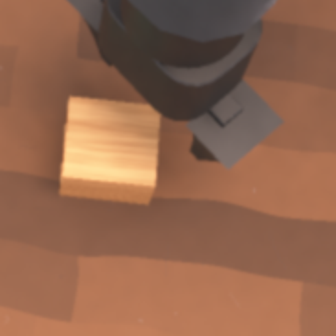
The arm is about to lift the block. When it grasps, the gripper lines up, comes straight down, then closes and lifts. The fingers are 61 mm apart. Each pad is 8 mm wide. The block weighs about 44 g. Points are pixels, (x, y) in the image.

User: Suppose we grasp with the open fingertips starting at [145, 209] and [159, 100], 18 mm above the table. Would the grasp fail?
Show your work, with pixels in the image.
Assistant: Way in: clear.
The fingers overlap it by 17 mm from their tips.
Width at the pads: 43 mm
Once gripped, the pads press on it head-on.
Weight: about 44 g
Center of mass: [109, 151], 23 mm horizontally from the middle of where it's gripped
The pads can hold that.
Answer: No.
